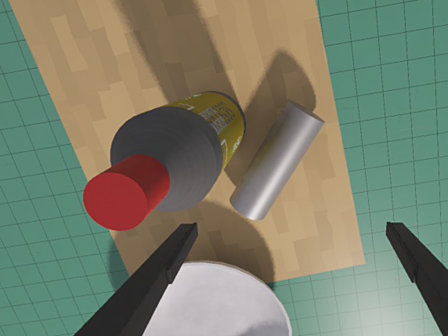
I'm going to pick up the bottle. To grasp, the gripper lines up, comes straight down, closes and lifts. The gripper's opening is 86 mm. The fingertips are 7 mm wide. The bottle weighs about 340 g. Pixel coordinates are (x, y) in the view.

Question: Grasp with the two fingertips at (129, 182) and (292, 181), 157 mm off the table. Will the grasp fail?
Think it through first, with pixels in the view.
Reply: Way in: a finger hits the bottle at (93, 200).
Answer: Yes.
